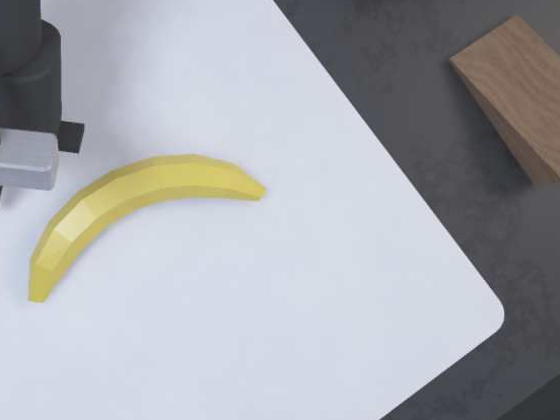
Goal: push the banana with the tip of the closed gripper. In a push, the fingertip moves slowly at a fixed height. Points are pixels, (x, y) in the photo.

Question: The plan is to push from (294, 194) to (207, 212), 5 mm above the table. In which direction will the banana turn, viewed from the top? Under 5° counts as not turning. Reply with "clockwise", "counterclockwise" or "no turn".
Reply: no turn
